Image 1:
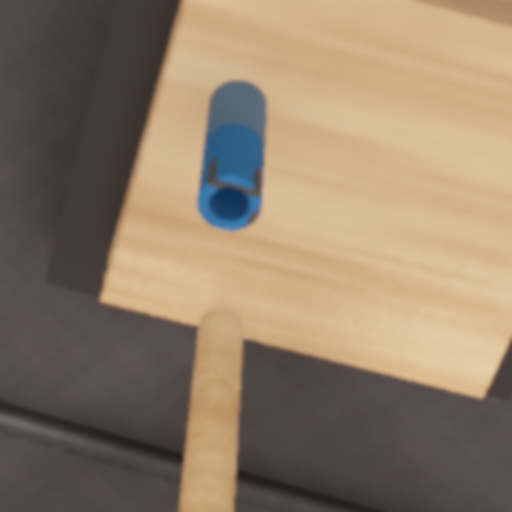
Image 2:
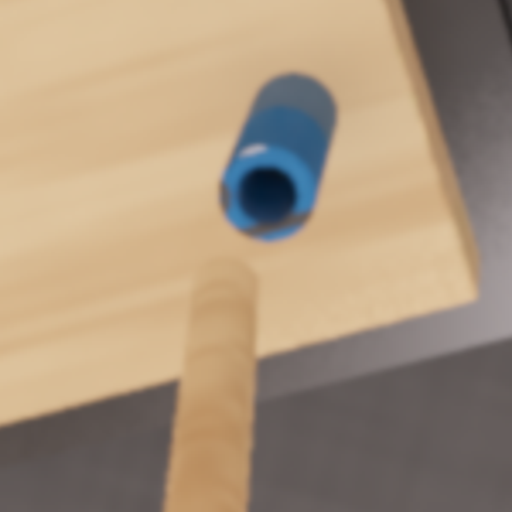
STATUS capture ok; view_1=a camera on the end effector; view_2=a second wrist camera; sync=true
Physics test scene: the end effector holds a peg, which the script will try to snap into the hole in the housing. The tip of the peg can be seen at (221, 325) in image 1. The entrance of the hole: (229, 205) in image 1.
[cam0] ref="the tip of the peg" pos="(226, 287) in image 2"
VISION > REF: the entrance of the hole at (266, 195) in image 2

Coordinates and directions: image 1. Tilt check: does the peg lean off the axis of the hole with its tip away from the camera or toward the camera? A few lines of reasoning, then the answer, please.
If it were straight, the peg would be seen about 37° from end-on
It's seen about 28° from end-on
Its rear end leans 37 - 28 = 9° toward the camera, so its tip points away from the camera
=> away
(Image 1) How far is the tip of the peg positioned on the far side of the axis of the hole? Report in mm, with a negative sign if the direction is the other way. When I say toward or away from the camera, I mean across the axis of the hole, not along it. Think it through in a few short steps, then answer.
Image 1: tip at (221, 325), hole at (229, 205)
Image 2: tip at (226, 287), hole at (266, 195)
Let g be the gap along the axis, d the offset away from image 1's camera, and s the offset to the right in image 1
s ≈ 0.3 mm
In image 1 it looks 14.5 mm out along the axis: 0.54 g + 0.84 d = 14.5
In image 2 it looks 7.8 mm out along the axis: 0.3 g - 0.65 d + 0.7 s = 7.8
Solving: g = 26.2 mm, d = 0.4 mm
=> 0.4
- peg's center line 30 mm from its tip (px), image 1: (210, 463)
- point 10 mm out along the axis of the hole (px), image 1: (225, 247)
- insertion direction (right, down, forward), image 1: [0.09, -0.51, 0.85]
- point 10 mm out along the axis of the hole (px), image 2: (254, 229)
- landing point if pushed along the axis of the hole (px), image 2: (260, 191)
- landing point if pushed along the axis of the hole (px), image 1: (231, 209)
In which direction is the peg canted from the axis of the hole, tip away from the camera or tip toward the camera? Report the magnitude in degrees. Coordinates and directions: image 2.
toward, 6°
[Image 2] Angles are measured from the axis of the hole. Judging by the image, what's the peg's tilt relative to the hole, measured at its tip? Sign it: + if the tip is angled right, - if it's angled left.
-6°
